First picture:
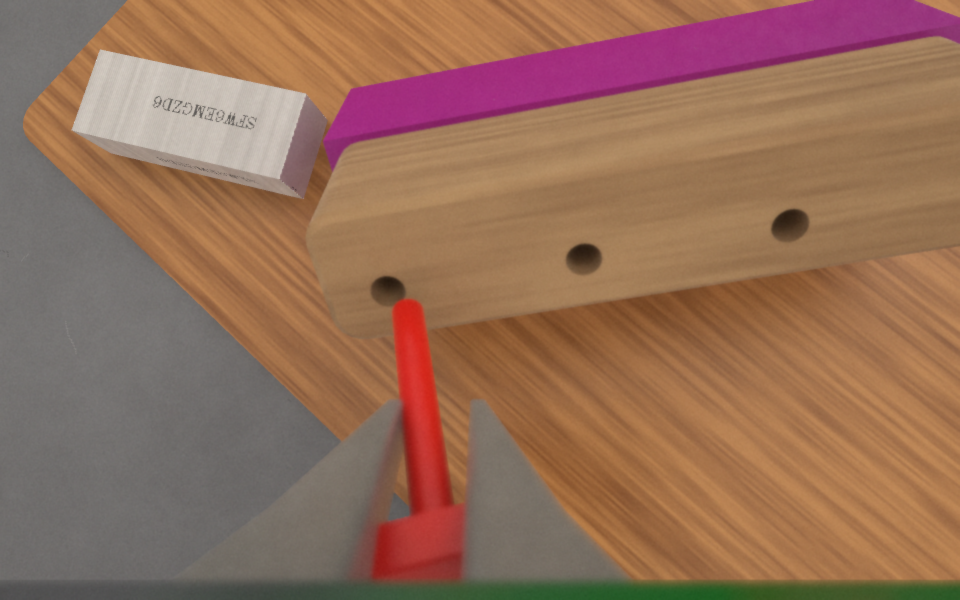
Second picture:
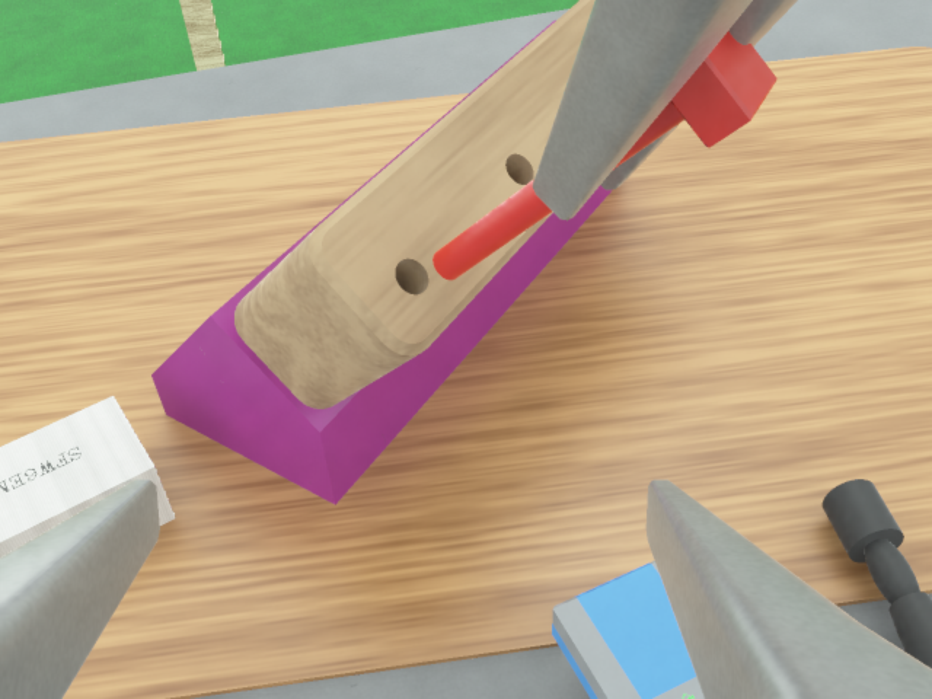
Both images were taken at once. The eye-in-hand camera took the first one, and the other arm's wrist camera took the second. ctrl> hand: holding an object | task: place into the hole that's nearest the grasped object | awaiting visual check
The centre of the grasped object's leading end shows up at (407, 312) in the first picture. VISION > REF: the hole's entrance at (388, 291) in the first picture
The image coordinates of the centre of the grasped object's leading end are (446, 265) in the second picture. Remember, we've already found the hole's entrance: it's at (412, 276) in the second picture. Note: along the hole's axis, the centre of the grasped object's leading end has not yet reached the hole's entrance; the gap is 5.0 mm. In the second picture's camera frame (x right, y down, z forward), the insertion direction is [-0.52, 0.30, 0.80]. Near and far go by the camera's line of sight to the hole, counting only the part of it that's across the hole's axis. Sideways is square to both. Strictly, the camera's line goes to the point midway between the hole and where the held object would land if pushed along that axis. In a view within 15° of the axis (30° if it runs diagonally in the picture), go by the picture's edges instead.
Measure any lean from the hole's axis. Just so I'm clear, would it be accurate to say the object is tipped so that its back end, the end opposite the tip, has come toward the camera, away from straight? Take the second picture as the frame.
No
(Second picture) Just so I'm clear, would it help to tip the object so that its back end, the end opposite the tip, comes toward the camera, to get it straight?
Yes
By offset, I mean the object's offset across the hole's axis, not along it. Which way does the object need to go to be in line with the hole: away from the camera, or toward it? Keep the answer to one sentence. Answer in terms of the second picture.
It needs to go toward the camera.
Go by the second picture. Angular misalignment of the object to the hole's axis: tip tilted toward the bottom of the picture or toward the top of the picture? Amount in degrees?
0 degrees
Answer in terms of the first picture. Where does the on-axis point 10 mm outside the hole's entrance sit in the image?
(382, 318)
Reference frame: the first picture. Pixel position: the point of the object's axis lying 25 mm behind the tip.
(417, 391)
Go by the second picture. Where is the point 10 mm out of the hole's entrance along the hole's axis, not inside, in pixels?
(439, 256)
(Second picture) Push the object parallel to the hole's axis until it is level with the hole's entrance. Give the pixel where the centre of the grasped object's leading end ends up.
(432, 274)
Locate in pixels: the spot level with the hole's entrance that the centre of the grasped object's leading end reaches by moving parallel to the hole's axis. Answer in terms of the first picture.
(409, 299)
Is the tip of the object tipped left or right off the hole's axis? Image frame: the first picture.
left
